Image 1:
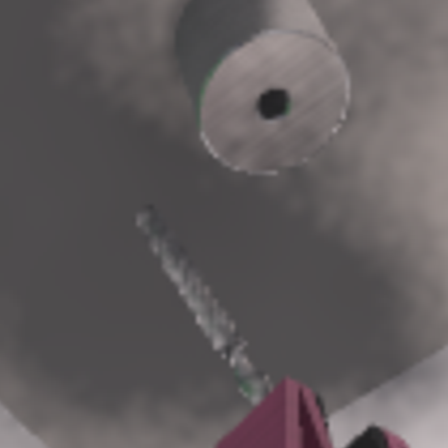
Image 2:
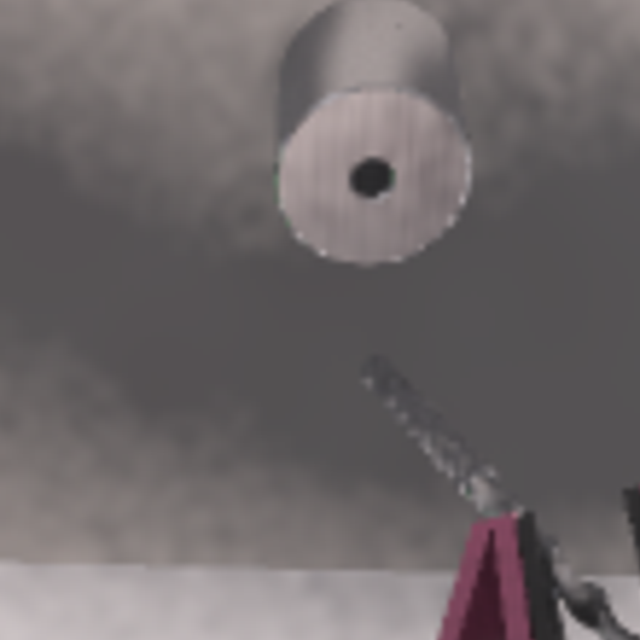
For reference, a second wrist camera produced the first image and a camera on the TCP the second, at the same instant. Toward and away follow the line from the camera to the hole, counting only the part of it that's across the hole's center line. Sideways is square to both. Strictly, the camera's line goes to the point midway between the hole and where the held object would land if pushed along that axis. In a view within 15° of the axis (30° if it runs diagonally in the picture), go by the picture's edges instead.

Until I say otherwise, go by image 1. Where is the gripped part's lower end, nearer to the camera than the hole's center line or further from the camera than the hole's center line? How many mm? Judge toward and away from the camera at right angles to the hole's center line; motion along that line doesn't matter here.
Further, 7.1 mm
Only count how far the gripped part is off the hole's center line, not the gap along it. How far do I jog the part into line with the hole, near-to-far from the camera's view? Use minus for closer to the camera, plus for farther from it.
-7.1 mm
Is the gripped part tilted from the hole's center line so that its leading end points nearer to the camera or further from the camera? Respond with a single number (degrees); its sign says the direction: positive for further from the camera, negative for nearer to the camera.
-16
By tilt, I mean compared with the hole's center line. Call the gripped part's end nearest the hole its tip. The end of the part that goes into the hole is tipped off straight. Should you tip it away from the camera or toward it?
away
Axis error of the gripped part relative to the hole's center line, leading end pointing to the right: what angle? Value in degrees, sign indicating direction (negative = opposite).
-12
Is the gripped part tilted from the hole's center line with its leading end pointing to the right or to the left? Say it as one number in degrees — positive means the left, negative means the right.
12
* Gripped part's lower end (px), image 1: (145, 214)
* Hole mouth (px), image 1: (273, 105)
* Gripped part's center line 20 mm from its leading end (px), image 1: (213, 319)
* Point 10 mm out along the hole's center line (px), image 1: (290, 142)
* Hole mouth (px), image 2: (372, 179)
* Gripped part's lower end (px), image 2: (374, 368)
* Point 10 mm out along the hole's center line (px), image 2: (375, 231)
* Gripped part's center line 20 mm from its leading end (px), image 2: (457, 459)
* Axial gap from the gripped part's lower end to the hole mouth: 0.6 mm
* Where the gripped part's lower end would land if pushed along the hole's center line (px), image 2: (374, 365)
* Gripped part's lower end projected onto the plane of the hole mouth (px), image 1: (145, 212)
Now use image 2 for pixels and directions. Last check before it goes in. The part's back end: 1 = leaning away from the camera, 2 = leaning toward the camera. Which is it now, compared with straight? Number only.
2
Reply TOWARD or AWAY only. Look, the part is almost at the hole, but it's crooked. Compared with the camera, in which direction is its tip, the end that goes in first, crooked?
AWAY
